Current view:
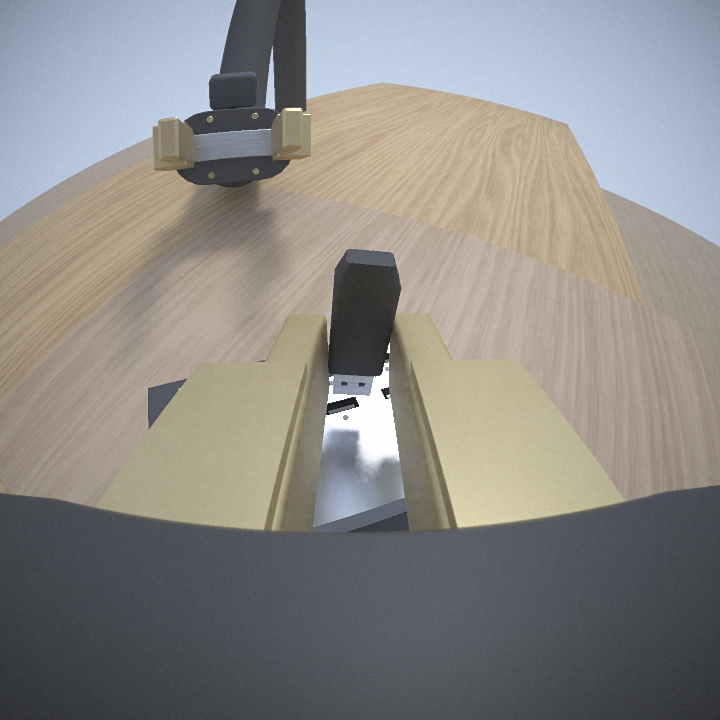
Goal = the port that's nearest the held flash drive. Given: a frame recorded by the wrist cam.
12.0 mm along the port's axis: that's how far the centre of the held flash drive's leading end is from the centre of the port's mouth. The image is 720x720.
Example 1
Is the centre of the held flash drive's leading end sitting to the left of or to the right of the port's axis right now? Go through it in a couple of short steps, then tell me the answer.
Lower end at (351, 389), port at (340, 405)
Gap along the axis ≈ 12.0 mm
Pushed straight in, it lands at (350, 411)
Its miss has a component of 9.5 px to the right
Scale that way ≈ 2.89 px/mm
Offset = 9.5 / 2.89 = 3.3 mm
So: right
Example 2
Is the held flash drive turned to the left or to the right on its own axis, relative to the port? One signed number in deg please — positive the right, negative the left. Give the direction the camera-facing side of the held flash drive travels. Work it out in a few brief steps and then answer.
Across its lower end, its midline runs from (332, 388) to (369, 390)
Matched to the port, that would run from (333, 393) to (368, 386)
So it's rolled about 20° to the left
So: -20
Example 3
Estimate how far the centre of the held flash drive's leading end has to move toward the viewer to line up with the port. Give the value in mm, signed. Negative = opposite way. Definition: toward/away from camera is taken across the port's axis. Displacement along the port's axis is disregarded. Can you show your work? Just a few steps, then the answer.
Lower end at (351, 389), port at (340, 405)
Gap along the axis ≈ 12.0 mm
Pushed straight in, it lands at (350, 411)
Its miss has a component of 4.9 px toward the viewer
Scale that way ≈ 2.37 px/mm
Offset = 4.9 / 2.37 = 2.1 mm
So: -2.1
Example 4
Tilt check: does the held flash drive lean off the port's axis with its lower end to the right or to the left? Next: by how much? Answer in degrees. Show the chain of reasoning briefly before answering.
Lower end at (351, 389)
30 mm back along its center line: (361, 318)
If it were straight, that would be at (355, 319)
The difference has a component of 6.4 px to the right
At about 3.82 px/mm, that's 6.4 / 3.82 = 1.7 mm
Its rear end leans asin(1.7 / 30) = 3° that way, so its lower end points to the left
So: left, 3°
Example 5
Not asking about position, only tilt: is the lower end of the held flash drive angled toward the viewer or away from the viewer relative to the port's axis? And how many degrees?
toward, 1°
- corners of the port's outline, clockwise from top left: (321, 404), (355, 396), (359, 406), (326, 415)
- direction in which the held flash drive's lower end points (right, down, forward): [-0.11, 0.68, 0.73]
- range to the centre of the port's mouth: 13.2 cm
